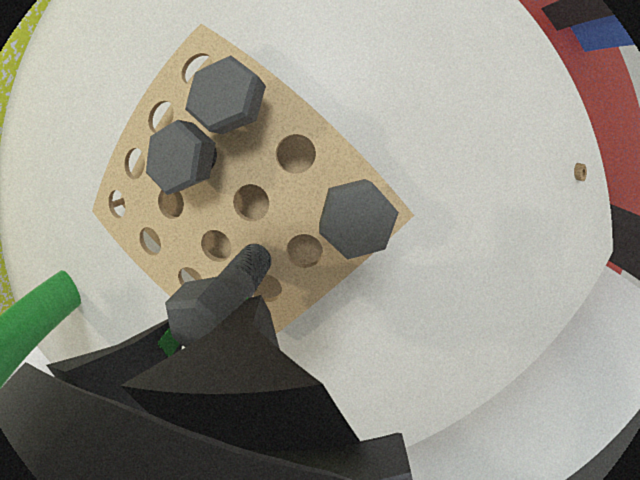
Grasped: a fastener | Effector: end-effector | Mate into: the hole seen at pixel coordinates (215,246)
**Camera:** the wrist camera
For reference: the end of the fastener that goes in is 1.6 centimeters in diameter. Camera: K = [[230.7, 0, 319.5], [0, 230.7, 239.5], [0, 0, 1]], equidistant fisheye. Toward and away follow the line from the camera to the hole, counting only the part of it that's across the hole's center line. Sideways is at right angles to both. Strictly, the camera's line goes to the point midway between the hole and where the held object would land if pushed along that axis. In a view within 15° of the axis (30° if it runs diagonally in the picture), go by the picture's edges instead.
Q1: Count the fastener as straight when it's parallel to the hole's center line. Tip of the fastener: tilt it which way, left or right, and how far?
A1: 3° to the left
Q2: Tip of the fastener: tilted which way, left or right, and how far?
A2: 3° to the right
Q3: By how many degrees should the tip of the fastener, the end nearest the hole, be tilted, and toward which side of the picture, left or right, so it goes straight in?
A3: 3° to the left
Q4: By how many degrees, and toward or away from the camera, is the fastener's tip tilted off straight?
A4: 6 degrees, toward the camera.
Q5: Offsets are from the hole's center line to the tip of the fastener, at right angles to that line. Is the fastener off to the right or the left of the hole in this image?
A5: The right
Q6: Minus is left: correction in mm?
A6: -19.1 mm
